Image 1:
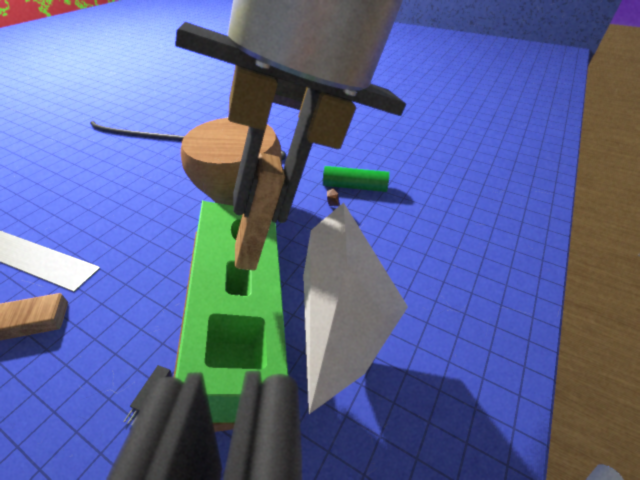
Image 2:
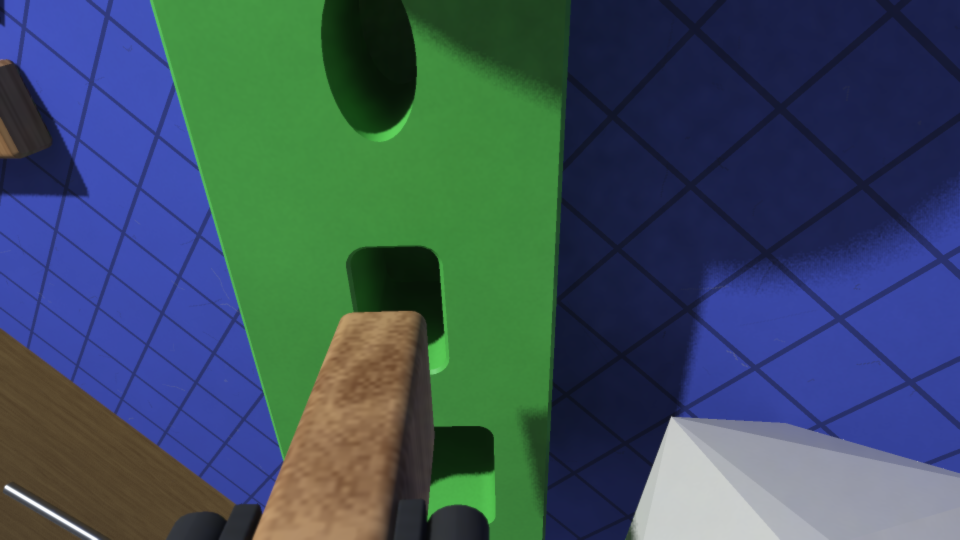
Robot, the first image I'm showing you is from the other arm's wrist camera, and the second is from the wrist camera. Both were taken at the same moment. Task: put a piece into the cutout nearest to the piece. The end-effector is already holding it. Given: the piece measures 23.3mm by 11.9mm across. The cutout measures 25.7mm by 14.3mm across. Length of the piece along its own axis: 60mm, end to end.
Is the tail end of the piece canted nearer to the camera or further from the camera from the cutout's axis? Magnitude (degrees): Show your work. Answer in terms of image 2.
Tip at x=389, y=378
20 mm back along its center line: x=368, y=479
If it were straight, that would be at x=368, y=495
The difference has a component of 14.7 px nearer to the camera
At about 5.65 px/mm, that's 14.7 / 5.65 = 2.6 mm
Its tail end leans asin(2.6 / 20) = 7° that way, so its tip points further from the camera
Final answer: nearer, 7°
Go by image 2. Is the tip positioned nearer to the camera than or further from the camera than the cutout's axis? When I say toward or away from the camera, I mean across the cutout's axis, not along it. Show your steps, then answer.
Image 2: tip at x=389, y=378, cutout at x=400, y=315
Image 1: tip at x=245, y=257, cutout at x=238, y=277
Let g be the gap along the axis, d the offset away from image 2's camera, and s the offset to the right in image 2
s ≈ 0.2 mm
In image 2 it looks 9.3 mm out along the axis: 0.6 g + 0.8 d = 9.3
In image 1 it looks 12.0 mm out along the axis: 0.66 g - 0.75 d - 0.03 s = 12.0
Solving: g = 17.0 mm, d = -1.1 mm
Final answer: nearer
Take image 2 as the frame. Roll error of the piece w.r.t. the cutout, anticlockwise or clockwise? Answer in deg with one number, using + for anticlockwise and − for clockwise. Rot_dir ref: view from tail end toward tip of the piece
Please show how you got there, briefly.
Across its tip, its midline runs from x=357, y=379 to x=422, y=377
Matched to the cutout, that would run from x=357, y=379 to x=422, y=377
So it's rolled about 0°
Final answer: 0
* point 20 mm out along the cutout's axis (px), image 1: x=245, y=255
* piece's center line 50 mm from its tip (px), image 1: x=266, y=181
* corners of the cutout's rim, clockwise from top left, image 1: x=227, y=260, x=250, y=263, x=250, y=296, x=225, y=293
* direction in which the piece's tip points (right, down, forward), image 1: [-0.31, 0.79, 0.53]
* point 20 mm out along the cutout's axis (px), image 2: x=384, y=399
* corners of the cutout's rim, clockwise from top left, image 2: x=346, y=250, x=437, y=248, x=446, y=371, x=367, y=373
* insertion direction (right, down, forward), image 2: [0.00, -0.53, 0.85]
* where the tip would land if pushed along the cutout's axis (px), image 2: x=402, y=309
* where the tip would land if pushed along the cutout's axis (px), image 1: x=239, y=276
